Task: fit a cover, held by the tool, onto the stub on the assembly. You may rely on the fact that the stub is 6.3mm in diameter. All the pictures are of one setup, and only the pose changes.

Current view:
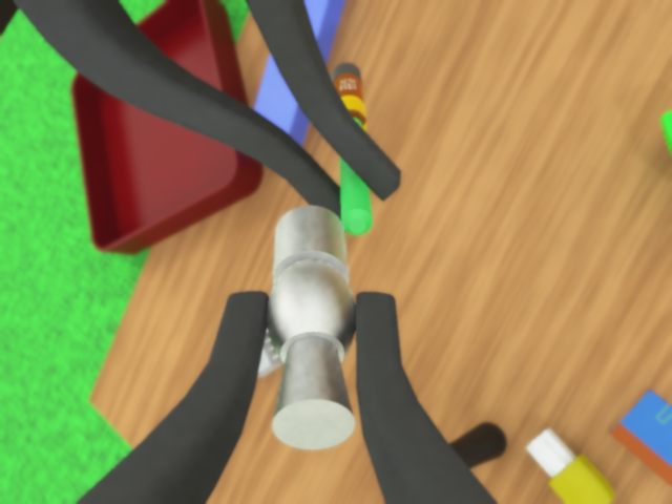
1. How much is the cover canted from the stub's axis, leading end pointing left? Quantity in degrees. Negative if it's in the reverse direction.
+2
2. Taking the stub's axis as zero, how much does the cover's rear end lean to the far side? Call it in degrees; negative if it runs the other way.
+3
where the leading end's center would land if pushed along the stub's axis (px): x=310, y=231

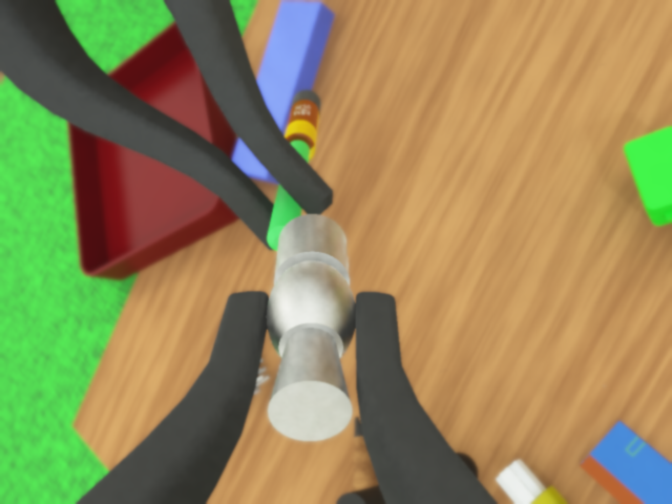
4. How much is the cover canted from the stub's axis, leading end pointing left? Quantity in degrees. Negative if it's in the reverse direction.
+2
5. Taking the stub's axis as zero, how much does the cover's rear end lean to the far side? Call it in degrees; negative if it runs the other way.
0
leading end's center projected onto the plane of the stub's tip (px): x=312, y=242

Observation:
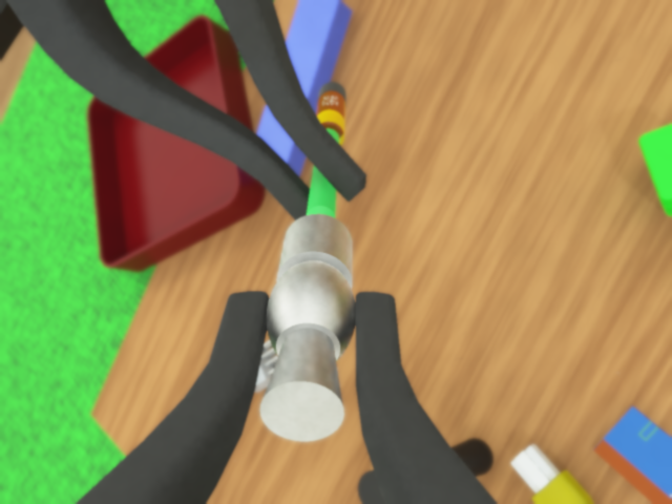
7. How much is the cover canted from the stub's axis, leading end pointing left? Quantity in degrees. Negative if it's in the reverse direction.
0
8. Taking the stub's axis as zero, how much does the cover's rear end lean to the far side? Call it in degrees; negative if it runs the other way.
0
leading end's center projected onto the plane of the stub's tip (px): x=320, y=221

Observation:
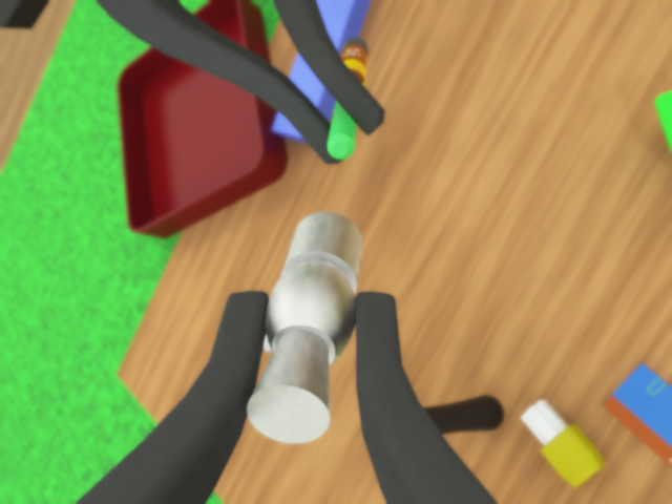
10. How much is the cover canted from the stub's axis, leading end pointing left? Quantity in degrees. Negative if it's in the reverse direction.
-3
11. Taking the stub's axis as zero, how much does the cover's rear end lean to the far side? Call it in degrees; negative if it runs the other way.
+1
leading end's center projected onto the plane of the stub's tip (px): x=336, y=183

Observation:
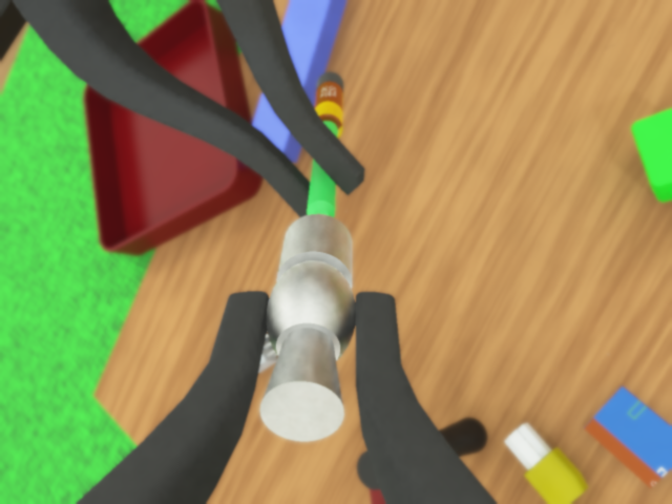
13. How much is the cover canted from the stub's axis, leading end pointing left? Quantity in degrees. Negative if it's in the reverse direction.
-1
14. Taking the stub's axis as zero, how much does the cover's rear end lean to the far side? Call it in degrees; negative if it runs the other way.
-2
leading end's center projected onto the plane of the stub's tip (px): x=320, y=209

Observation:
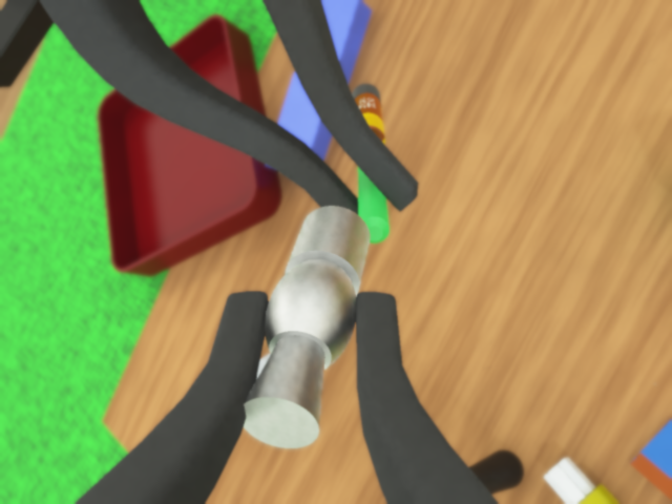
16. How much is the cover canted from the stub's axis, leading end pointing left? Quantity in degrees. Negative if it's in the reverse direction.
-9
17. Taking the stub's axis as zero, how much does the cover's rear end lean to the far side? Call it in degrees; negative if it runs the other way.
+7
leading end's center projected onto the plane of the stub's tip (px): x=336, y=230
